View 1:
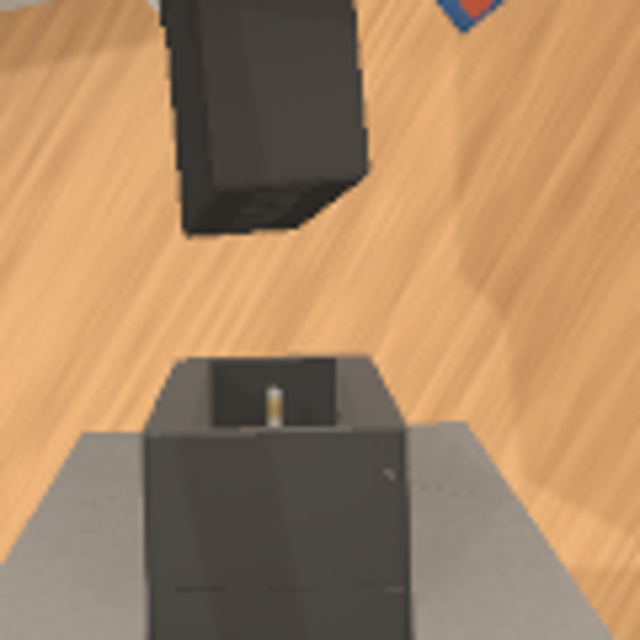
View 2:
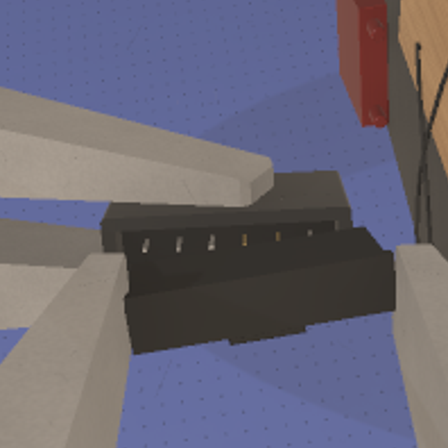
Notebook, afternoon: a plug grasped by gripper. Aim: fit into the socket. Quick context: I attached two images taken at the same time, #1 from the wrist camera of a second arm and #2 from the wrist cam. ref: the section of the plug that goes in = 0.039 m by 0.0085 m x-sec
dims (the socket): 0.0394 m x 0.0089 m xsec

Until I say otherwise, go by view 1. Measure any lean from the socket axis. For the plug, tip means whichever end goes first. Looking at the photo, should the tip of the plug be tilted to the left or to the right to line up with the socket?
To the left.
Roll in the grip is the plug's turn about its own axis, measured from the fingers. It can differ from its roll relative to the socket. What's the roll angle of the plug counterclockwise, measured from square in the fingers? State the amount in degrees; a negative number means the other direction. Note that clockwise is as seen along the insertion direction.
+6
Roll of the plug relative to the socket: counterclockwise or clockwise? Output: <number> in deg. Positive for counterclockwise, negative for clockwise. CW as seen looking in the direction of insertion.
+5
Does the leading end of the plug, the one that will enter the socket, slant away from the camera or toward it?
toward
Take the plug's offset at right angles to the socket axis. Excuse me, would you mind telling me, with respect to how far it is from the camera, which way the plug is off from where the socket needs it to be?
Too far from the camera
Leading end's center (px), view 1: [264, 213]
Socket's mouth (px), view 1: [273, 388]
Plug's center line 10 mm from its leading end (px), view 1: [250, 54]
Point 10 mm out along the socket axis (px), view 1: [269, 224]
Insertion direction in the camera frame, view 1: [0.02, 1.00, 0.07]
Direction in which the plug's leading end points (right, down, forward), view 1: [0.09, 1.00, -0.02]
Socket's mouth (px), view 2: [227, 249]
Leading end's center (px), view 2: [252, 268]
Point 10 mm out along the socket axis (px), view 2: [226, 270]
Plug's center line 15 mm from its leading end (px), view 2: [261, 298]
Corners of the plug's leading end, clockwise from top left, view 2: [131, 264], [364, 225], [369, 273], [140, 312]
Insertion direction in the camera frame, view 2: [-0.01, -0.33, 0.94]
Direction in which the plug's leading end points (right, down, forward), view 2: [-0.10, -0.26, 0.96]
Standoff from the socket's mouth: 10.6 mm
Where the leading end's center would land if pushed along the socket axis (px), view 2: [251, 246]
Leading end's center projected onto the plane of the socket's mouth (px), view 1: [268, 381]
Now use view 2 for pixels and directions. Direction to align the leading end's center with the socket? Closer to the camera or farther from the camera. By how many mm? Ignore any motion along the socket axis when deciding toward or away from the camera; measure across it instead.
Farther, 0.6 mm
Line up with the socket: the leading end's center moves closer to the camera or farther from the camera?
Farther
